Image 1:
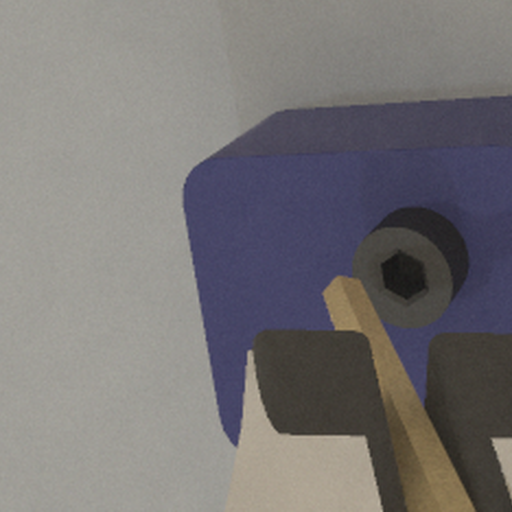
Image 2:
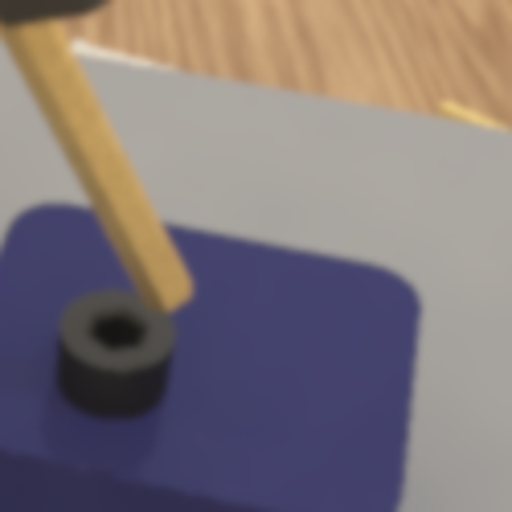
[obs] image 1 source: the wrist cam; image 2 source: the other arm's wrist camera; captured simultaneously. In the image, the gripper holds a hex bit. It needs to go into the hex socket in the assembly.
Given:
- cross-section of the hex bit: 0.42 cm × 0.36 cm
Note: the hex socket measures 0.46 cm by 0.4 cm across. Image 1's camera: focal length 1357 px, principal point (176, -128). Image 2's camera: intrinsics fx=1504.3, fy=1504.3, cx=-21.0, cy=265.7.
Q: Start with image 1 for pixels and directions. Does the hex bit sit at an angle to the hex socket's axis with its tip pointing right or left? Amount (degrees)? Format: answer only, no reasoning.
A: Left, 25.8°
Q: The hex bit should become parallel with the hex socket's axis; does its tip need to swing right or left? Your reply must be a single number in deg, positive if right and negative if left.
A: +25.8
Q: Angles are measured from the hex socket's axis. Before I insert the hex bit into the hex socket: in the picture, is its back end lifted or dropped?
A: Lifted
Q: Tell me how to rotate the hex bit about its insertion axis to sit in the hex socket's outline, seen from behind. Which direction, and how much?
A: Clockwise, 10.2 degrees
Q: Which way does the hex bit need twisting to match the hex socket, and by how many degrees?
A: Clockwise, 10.2°
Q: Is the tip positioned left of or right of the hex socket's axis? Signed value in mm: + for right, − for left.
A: -3.8
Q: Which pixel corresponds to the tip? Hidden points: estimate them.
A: (344, 296)
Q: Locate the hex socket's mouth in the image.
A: (401, 277)
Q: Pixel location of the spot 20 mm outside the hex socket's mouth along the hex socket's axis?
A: (326, 370)
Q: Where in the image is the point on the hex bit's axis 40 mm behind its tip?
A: (421, 472)
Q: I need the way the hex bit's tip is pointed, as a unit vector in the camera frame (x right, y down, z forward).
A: [0.01, 0.04, 1.00]
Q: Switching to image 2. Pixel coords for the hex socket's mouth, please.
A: (117, 328)
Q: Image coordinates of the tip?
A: (170, 296)
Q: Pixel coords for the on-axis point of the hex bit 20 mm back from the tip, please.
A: (69, 104)
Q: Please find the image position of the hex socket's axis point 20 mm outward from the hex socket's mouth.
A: (140, 133)
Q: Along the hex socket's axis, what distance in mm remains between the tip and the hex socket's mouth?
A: 4.7 mm
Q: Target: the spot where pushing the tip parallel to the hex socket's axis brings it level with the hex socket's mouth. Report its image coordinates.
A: (163, 338)
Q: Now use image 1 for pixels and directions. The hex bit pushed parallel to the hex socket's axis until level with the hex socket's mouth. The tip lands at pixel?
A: (361, 277)
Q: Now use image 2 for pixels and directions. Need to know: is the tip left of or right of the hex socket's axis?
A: Right
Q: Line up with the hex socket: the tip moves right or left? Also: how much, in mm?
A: Left, 3.9 mm
